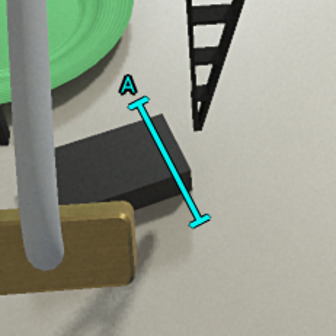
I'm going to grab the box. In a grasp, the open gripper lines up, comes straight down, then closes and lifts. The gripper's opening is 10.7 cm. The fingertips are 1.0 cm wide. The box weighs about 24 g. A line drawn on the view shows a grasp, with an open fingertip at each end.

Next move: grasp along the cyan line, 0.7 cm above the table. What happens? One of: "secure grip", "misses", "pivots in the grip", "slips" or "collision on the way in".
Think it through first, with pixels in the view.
Open fingertips: (138, 103) and (199, 221)
Way in: clear.
The fingers overlap it by 1.4 cm from their tips.
Width at the pads: 5.0 cm
Once gripped, the pads press on it head-on.
Weight: about 24 g
Center of mass: (112, 172), 3.6 cm horizontally from the middle of where it's gripped
The pads can hold that.
Answer: secure grip
